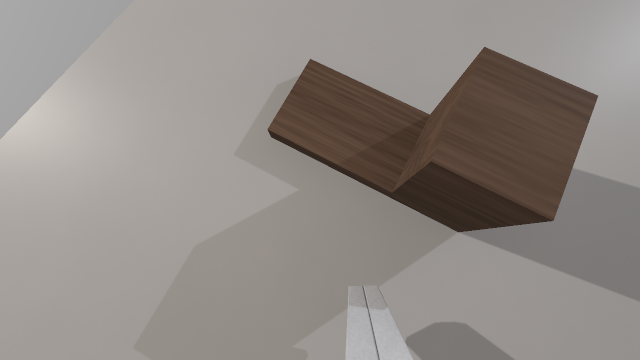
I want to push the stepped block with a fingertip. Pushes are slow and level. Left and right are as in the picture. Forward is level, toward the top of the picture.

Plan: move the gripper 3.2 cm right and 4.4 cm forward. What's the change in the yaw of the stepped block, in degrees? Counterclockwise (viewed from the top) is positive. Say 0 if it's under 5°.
14

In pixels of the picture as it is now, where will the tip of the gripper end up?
(437, 185)

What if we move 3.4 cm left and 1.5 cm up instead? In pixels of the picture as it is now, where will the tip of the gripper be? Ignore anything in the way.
(262, 309)
